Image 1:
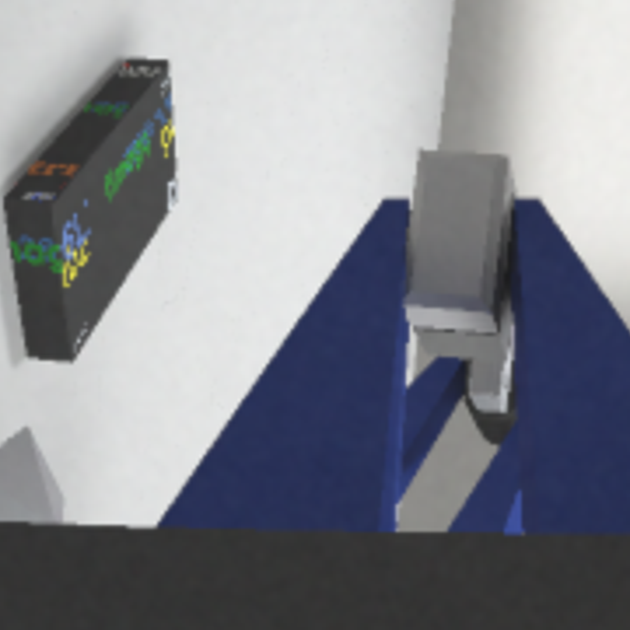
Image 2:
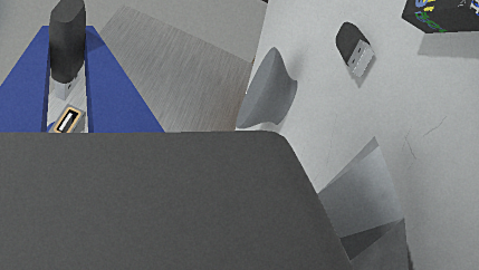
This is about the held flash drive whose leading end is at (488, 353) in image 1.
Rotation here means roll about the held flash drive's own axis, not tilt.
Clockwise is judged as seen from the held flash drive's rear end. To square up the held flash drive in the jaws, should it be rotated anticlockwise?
Yes

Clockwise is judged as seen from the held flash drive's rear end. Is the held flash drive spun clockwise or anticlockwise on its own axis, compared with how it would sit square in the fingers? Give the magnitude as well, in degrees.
Clockwise, 29°
